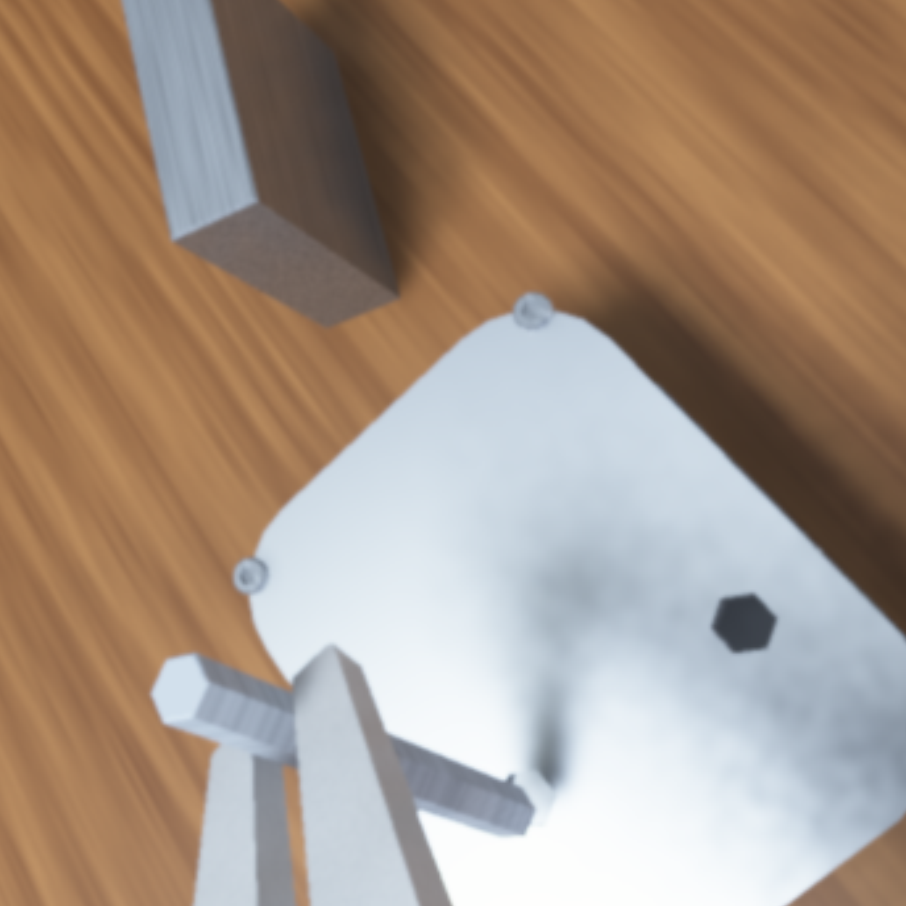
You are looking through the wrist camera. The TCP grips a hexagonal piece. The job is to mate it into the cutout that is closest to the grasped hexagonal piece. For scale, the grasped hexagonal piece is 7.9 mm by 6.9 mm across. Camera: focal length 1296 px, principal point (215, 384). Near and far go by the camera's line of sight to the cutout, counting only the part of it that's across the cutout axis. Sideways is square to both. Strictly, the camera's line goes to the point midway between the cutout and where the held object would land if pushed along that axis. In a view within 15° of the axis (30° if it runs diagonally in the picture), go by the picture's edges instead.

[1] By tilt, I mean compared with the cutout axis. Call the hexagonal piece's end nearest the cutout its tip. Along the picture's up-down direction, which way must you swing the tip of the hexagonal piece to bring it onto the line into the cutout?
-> Upward

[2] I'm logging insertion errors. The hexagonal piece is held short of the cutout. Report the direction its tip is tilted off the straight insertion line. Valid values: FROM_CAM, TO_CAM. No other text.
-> TO_CAM

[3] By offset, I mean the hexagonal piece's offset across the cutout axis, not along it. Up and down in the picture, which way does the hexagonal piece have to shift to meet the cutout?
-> Up

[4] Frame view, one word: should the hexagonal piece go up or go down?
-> up

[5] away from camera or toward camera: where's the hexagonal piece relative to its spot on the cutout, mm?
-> toward camera, 1 mm
